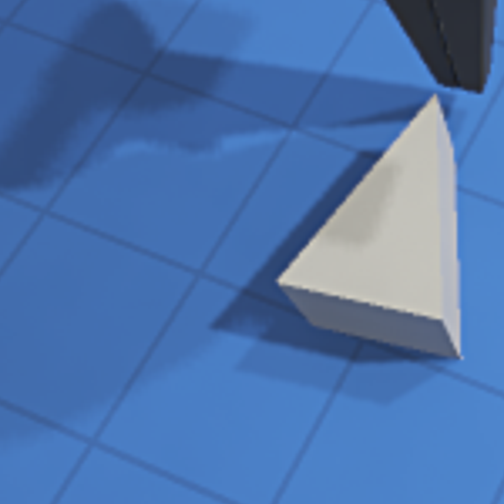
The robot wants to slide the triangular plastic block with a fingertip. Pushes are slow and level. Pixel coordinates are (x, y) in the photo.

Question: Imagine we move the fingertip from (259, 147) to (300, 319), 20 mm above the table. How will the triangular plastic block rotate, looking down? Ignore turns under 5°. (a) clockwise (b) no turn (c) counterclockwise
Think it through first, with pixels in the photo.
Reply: In the photo, it goes mostly down.
The center of mass is at (398, 252). Projected to the push's height, it's at (394, 244).
The push's line passes left of the center of mass.
Pushing down, left of the center of mass, turns it counterclockwise.
Answer: c
